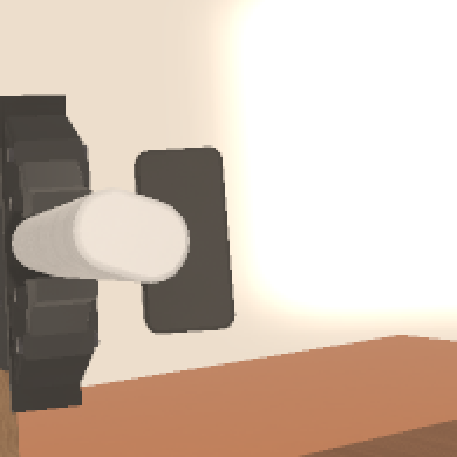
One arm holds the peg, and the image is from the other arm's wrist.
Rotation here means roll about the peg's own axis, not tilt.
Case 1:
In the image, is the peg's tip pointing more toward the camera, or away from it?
toward
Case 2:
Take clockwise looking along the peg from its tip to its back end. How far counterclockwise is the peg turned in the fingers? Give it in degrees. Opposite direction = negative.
-21
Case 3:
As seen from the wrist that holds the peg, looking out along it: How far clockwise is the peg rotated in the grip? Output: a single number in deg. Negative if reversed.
-21
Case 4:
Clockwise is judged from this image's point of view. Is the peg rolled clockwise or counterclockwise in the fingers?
clockwise
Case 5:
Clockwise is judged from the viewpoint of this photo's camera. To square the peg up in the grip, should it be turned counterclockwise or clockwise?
counterclockwise
